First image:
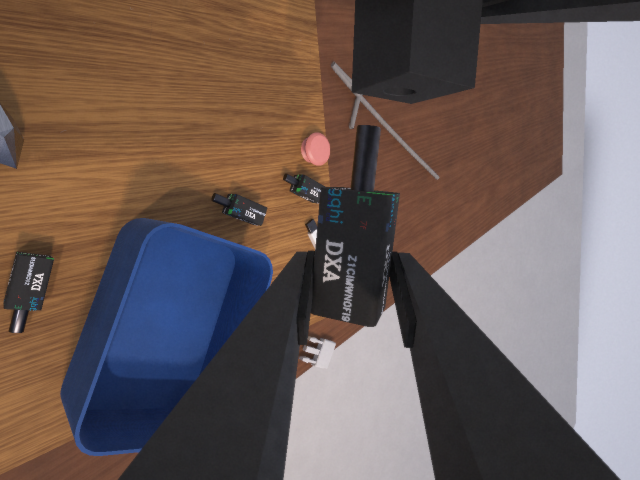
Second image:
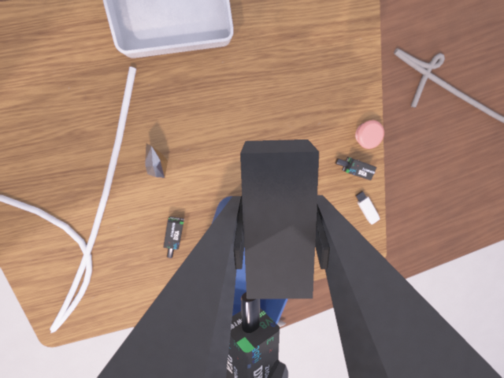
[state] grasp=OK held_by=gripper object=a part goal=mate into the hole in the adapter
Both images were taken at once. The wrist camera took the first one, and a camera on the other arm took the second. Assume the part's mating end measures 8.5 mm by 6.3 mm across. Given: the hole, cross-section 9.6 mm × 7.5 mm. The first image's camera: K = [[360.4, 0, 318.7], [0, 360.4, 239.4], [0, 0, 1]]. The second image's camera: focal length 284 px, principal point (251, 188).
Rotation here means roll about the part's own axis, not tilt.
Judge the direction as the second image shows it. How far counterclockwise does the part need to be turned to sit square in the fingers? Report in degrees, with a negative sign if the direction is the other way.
16
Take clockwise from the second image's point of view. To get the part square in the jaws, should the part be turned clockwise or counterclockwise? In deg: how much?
Counterclockwise, 16°
